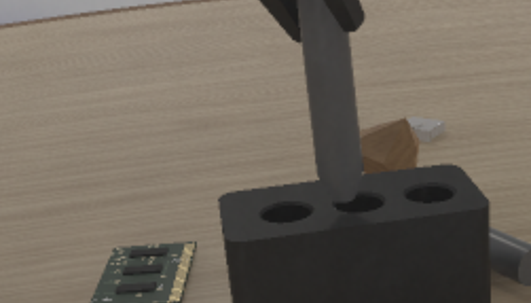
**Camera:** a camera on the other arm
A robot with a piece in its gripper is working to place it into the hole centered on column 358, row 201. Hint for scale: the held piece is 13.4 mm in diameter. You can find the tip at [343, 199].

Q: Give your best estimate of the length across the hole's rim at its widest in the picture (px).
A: 49
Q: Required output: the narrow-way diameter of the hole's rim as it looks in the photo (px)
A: 19
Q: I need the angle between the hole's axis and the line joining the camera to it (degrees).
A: 68
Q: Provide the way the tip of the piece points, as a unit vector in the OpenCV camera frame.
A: [0.08, 0.96, 0.28]
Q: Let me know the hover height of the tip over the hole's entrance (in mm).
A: 3.8
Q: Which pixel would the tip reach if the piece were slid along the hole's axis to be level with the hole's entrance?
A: [344, 212]
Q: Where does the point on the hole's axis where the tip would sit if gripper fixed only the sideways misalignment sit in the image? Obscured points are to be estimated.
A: [358, 189]
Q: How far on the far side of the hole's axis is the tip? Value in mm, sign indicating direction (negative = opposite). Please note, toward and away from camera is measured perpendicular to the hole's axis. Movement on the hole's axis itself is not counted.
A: -6.9
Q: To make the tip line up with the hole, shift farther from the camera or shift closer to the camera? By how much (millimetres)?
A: 6.9 mm farther
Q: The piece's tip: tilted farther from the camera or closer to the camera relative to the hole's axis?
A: closer
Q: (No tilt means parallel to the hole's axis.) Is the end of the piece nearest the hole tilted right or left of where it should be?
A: right
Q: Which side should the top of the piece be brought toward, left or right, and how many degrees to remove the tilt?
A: Right, 3°
